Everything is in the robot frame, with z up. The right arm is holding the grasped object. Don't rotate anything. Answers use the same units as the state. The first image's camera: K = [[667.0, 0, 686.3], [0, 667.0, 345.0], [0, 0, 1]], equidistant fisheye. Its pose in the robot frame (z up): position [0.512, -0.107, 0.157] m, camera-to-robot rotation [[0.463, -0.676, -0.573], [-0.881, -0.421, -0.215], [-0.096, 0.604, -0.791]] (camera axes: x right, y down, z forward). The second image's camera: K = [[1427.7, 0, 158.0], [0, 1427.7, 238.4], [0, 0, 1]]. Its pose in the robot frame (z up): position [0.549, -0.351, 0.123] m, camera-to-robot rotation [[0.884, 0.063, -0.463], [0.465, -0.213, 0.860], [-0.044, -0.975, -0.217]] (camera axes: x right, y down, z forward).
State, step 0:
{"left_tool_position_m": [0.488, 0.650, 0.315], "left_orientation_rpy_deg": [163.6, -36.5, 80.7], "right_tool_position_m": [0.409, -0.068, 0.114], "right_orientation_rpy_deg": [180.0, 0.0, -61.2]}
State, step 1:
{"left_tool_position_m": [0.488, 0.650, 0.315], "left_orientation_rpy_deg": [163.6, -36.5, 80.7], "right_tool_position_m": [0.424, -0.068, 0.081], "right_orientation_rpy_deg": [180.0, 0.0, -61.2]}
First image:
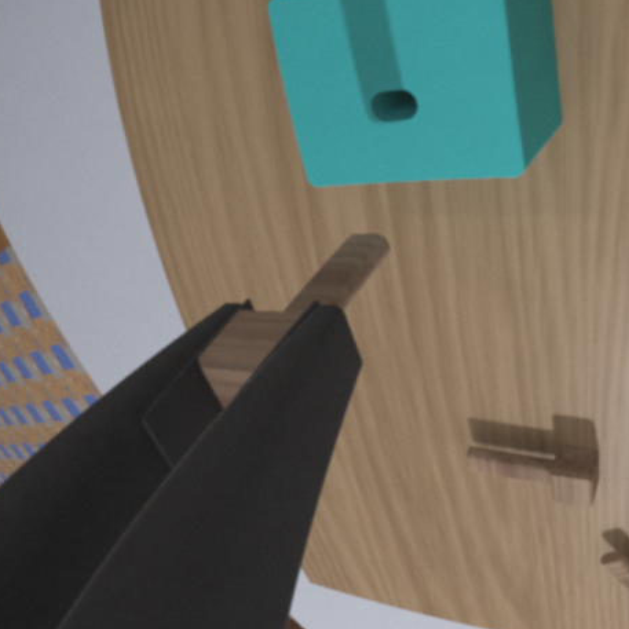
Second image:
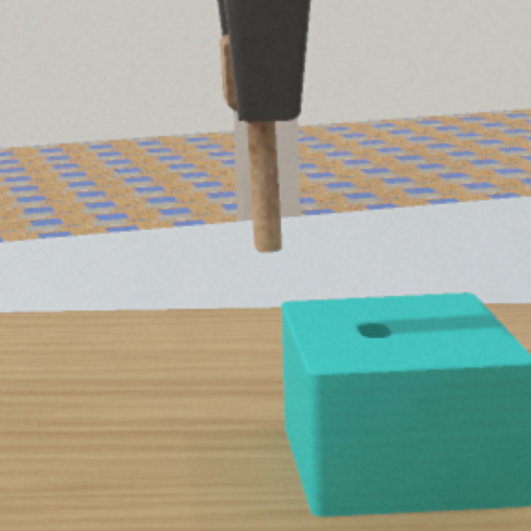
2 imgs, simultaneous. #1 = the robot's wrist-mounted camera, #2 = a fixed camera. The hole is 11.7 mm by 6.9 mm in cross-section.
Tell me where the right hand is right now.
[0.424, -0.068, 0.081]
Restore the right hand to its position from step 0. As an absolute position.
[0.409, -0.068, 0.114]
